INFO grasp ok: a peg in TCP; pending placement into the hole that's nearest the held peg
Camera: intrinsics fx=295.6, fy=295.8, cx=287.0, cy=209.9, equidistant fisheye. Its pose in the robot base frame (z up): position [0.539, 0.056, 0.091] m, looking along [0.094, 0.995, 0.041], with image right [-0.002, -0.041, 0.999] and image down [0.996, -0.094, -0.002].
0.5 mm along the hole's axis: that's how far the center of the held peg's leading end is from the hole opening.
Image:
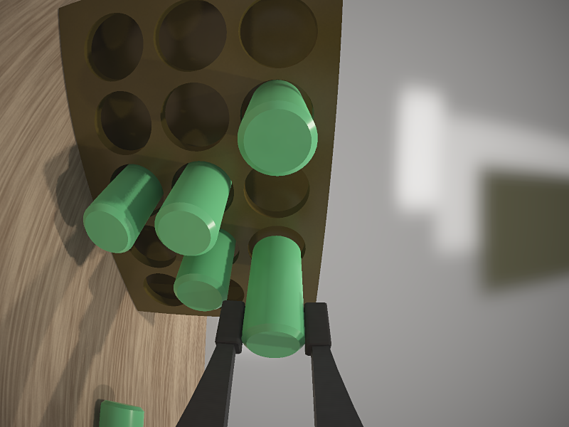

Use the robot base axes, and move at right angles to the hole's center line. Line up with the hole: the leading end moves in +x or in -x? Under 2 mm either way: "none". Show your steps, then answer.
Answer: Move right ≈ 0.0 mm, along [-0.01, 0.00, 1.00]
Move away from the camera ≈ -1.2 mm, along [0.89, 0.45, 0.01]
x: 0.0 × -0.01 + -1.2 × 0.89 = -1.1 mm
Final answer: none

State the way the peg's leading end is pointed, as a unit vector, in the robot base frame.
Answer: [-0.46, 0.89, 0.04]

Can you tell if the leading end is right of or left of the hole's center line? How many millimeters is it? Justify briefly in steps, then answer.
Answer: Leading end at (276, 252), hole at (276, 249)
Gap along the axis ≈ 0.5 mm
Pushed straight in, it lands at (276, 251)
Its miss has a component of 0.0 px right
Scale that way ≈ 2.06 px/mm
Offset = 0.0 / 2.06 = 0.0 mm
Final answer: 0.0 mm

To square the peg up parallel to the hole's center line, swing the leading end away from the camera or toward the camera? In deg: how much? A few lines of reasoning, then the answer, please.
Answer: If it were straight, the peg would be seen about 40° from end-on
It's seen about 41° from end-on
Its rear end leans 41 - 40 = 1° away from the camera, so its leading end points toward the camera
Final answer: Away, 1°

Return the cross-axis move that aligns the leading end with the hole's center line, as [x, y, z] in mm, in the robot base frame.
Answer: [-1.1, -0.5, 0.0]

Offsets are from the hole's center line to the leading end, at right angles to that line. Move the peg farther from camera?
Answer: No

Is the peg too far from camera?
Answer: Yes

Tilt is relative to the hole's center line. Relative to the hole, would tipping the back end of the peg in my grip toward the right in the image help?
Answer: Yes

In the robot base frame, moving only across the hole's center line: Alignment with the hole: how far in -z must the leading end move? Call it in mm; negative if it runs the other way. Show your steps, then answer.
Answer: Move right ≈ 0.0 mm, along [-0.01, 0.00, 1.00]
Move away from the camera ≈ -1.2 mm, along [0.89, 0.45, 0.01]
z: 0.0 × 1.0 + -1.2 × 0.01 = 0.0 mm
Final answer: 0.0
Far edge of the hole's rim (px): (277, 270)
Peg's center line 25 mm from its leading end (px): (275, 290)
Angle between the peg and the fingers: 0°
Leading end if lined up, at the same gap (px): (276, 250)
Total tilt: 2°
